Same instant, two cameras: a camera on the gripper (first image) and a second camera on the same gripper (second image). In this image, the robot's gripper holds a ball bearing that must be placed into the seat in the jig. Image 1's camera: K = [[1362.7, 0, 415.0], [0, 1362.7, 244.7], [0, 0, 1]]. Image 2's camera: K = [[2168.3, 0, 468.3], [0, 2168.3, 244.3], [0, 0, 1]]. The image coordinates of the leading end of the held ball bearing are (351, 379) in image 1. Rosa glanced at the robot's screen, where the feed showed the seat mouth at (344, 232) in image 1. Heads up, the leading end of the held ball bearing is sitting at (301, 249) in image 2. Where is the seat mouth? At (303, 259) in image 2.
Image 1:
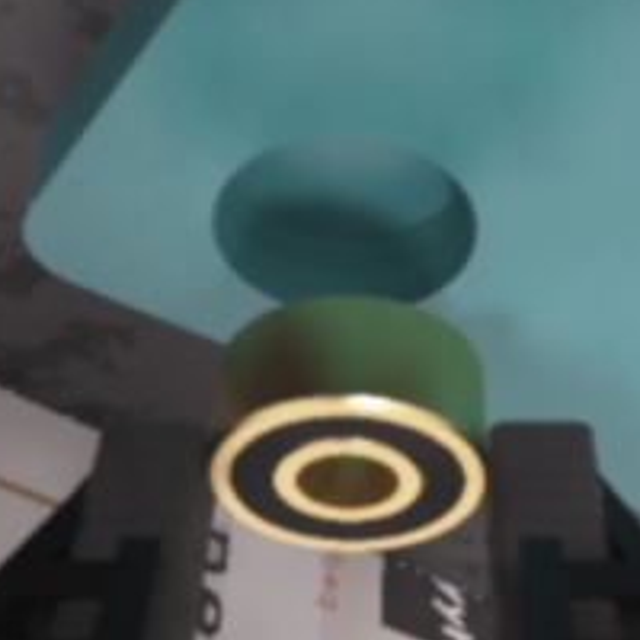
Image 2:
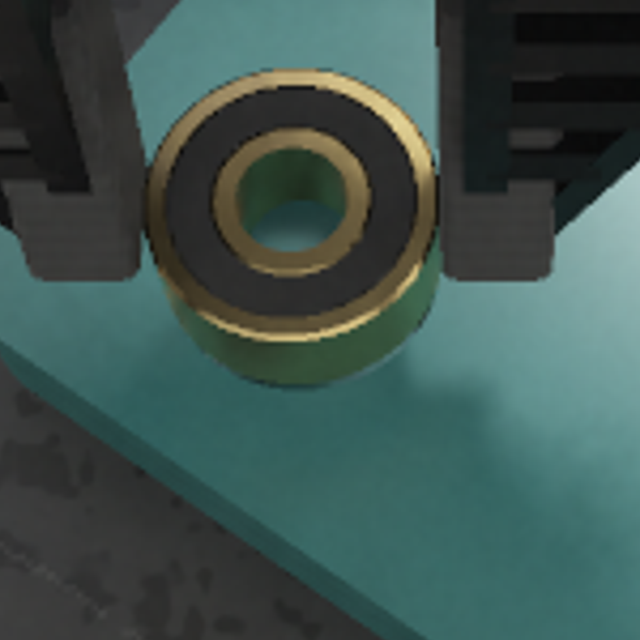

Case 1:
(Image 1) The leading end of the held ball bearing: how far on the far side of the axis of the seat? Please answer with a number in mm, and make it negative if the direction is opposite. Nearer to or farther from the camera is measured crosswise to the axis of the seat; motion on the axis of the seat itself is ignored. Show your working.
Image 1: leading end at (351, 379), seat at (344, 232)
Image 2: leading end at (301, 249), seat at (303, 259)
Let g be the gap along the axis, d the offset away from image 1's camera, and s the offset to the right in image 1
s ≈ 1.0 mm
In image 1 it looks 10.0 mm out along the axis: 0.74 g + 0.67 d = 10.0
In image 2 it looks 0.6 mm out along the axis: 0.38 g - 0.89 d - 0.25 s = 0.6
Solving: g = 10.4 mm, d = 3.5 mm
Answer: 3.5
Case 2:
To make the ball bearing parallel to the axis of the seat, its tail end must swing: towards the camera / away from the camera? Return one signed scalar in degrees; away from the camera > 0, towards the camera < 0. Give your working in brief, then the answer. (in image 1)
If it were straight, the ball bearing would be seen about 54° from end-on
It's seen about 54° from end-on
Its tail end leans 54 - 54 = 0°
Answer: 0
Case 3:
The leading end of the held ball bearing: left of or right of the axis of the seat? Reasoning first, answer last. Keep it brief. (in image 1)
Leading end at (351, 379), seat at (344, 232)
Gap along the axis ≈ 10.4 mm
Pushed straight in, it lands at (356, 264)
Its miss has a component of 13.5 px right
Scale that way ≈ 13.86 px/mm
Offset = 13.5 / 13.86 = 1.0 mm
Answer: Right
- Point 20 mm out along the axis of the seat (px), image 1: (332, 473)
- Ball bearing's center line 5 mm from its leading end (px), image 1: (349, 441)
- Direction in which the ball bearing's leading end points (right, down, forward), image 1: [0.00, -0.75, 0.66]
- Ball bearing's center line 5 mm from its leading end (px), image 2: (295, 219)
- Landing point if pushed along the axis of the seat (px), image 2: (313, 307)
